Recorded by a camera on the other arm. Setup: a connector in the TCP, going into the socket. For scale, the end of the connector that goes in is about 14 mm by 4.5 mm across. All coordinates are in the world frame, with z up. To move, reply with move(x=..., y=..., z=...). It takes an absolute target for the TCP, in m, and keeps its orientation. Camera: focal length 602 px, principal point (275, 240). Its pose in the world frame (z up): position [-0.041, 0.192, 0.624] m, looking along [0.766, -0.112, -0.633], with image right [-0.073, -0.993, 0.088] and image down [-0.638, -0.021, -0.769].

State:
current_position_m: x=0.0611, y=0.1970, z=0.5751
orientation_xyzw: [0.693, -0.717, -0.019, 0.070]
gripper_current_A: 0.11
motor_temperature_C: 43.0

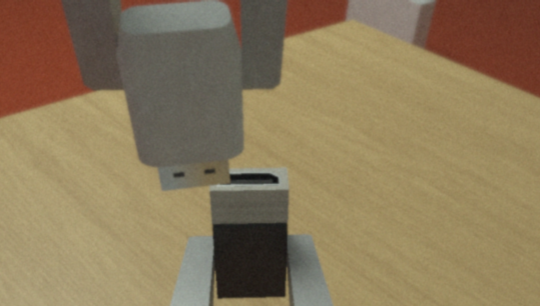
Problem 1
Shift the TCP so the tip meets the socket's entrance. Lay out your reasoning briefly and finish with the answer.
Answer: Now at x=0.0611, y=0.1970, z=0.5751
Move by x=0.0174, y=-0.0126, z=-0.0108
x: 0.0611 + 0.0174 = 0.0785
y: 0.1970 - 0.0126 = 0.1844
z: 0.5751 - 0.0108 = 0.5643
Final answer: move(x=0.0785, y=0.1844, z=0.5643)

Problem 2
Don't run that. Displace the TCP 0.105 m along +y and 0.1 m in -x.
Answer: move(x=-0.0389, y=0.3020, z=0.5751)

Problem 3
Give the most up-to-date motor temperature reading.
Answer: 43.0 C
